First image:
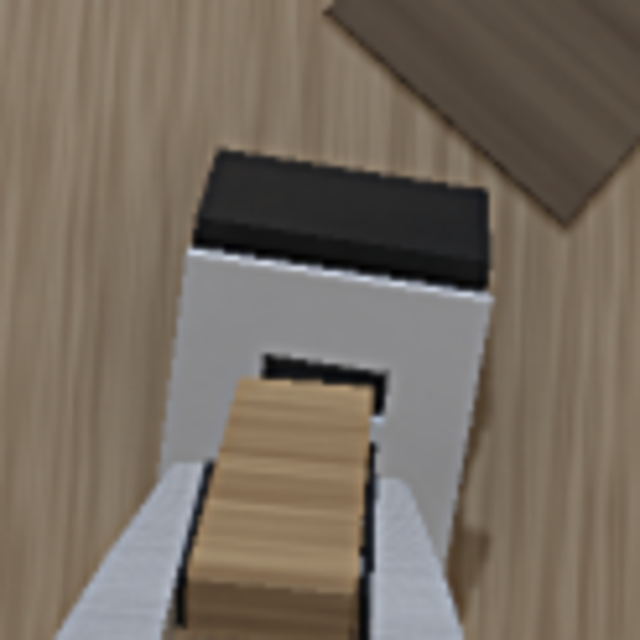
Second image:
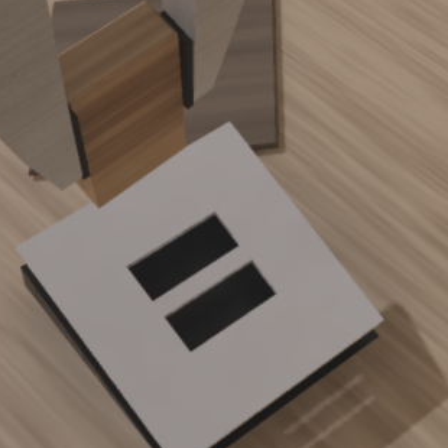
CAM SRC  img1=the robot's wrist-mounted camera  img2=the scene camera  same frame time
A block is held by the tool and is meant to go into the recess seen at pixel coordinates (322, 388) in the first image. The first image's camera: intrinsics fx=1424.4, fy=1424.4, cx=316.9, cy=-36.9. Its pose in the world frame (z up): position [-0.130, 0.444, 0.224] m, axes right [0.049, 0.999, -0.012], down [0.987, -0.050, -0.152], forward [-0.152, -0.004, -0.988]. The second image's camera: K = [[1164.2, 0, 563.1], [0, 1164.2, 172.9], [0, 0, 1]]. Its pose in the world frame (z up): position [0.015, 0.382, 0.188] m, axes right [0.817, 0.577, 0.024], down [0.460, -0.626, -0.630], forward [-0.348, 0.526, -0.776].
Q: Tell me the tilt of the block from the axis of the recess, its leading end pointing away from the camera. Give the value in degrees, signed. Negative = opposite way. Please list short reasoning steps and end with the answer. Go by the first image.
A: If it were straight, the block would be seen about 30° from end-on
It's seen about 30° from end-on
Its back end leans 30 - 30 = 0°
Final answer: 0

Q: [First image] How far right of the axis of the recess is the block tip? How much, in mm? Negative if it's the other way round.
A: -2.0

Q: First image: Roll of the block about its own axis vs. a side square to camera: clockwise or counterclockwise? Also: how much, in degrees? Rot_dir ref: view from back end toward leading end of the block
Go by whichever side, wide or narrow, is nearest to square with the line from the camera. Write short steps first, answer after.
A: Across its leading end, its midline runs from [241, 398] to [368, 409]
Square to the camera, that would run from [242, 392] to [367, 415]
So it's rolled about 6° counterclockwise
Final answer: counterclockwise, 6°

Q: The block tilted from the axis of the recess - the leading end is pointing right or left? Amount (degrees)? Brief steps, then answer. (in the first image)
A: Leading end at [304, 404]
30 mm back along its center line: [278, 558]
If it were straight, that would be at [282, 560]
The difference has a component of 4.1 px left
At about 10.03 px/mm, that's 4.1 / 10.03 = 0.4 mm
Its back end leans asin(0.4 / 30) = 1° that way, so its leading end points right
Final answer: right, 1°

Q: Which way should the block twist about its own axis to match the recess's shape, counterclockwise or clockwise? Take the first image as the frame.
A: clockwise

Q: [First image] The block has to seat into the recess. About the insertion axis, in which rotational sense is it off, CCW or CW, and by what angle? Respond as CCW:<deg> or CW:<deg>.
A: CCW:5

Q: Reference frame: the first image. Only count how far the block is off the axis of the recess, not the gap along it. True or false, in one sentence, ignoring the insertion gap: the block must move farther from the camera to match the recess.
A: True, it must move farther from the camera.

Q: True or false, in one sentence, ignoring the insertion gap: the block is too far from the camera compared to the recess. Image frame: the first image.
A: False, it is not too far from the camera.

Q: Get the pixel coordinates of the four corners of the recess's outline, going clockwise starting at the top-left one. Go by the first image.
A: [263, 353], [389, 373], [381, 423], [256, 403]

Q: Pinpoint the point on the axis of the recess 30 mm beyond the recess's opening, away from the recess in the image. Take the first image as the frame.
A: [306, 518]

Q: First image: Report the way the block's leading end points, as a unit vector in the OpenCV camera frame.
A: [0.08, -0.21, 0.97]

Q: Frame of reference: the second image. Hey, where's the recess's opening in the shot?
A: [184, 255]

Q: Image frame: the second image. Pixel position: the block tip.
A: [130, 163]

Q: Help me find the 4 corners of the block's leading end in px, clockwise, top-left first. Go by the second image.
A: [76, 180], [159, 123], [182, 147], [99, 206]

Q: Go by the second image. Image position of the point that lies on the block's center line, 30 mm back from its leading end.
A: [114, 78]

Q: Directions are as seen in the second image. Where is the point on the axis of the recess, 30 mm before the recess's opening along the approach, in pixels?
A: [181, 192]

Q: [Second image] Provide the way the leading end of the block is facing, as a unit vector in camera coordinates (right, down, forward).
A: [-0.26, 0.37, 0.89]

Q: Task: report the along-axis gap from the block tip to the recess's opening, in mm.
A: 23.1 mm

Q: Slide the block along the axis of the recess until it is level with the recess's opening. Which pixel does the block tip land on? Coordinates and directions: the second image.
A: [137, 214]

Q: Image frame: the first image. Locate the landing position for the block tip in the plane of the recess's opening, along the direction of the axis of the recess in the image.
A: [317, 316]

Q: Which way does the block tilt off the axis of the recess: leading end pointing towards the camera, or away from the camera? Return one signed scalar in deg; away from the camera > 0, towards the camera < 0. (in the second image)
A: 0
